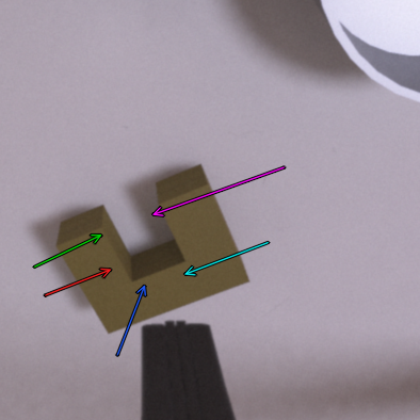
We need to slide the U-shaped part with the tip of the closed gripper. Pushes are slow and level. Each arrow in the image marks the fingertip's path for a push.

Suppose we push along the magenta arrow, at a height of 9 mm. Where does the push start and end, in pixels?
From (284, 167) to (153, 214)

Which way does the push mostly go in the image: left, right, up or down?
left

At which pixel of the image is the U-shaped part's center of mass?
(156, 256)

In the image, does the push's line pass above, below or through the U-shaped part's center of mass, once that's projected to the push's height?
Above it

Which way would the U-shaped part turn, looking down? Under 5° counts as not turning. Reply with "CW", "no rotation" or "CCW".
CCW
